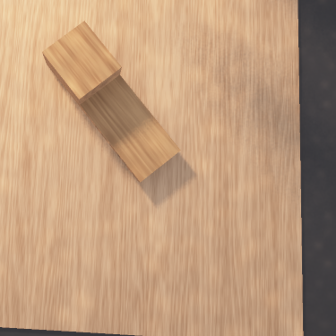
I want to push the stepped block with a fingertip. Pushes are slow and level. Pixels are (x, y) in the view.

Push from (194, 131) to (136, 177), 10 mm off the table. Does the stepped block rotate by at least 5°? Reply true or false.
true
